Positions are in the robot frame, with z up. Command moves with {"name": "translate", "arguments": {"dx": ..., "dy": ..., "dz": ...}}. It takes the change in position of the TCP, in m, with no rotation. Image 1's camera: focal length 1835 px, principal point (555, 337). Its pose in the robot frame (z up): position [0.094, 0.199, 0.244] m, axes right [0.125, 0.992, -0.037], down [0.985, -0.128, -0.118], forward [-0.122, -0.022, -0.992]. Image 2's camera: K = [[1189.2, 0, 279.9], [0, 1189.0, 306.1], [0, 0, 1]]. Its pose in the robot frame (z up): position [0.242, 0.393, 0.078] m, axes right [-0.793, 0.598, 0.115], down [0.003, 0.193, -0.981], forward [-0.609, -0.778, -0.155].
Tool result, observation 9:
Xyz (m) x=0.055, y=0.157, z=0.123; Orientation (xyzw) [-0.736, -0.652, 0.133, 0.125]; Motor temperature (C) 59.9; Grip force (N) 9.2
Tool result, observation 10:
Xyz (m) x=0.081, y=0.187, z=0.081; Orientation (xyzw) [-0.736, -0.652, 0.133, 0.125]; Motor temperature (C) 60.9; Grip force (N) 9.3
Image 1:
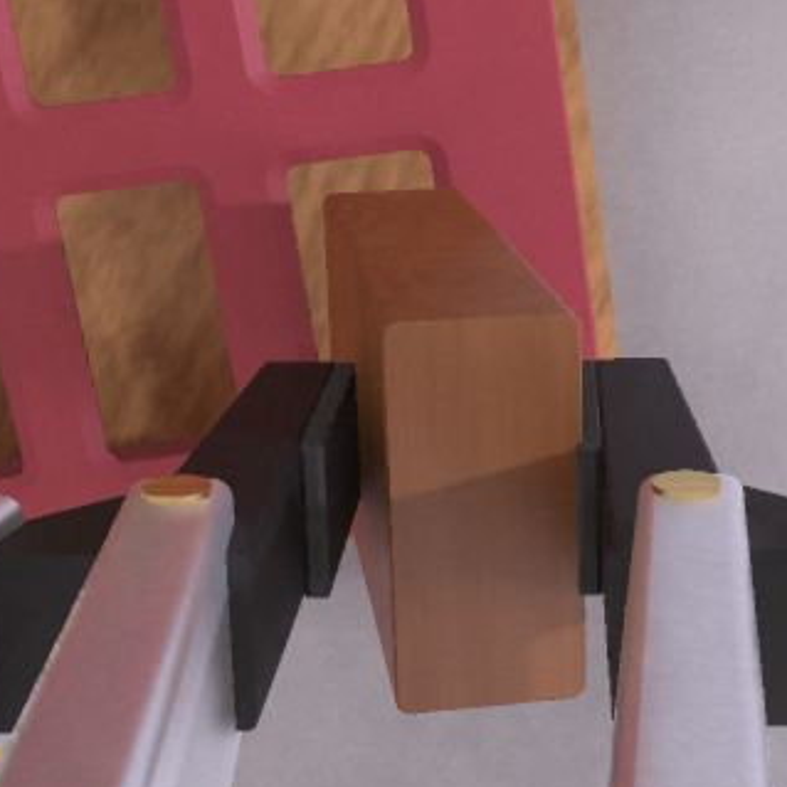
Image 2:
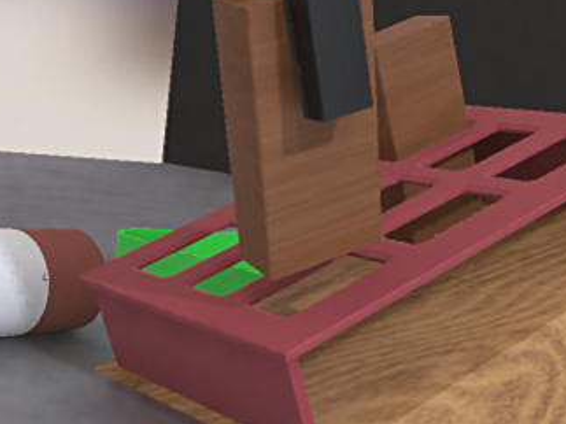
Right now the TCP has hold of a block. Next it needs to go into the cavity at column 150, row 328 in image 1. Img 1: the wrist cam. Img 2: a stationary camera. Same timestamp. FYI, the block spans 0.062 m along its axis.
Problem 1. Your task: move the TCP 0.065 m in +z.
{"name": "translate", "arguments": {"dx": 0.000, "dy": 0.000, "dz": 0.065}}

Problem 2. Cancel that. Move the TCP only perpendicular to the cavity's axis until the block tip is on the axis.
{"name": "translate", "arguments": {"dx": -0.001, "dy": -0.029, "dz": 0.001}}
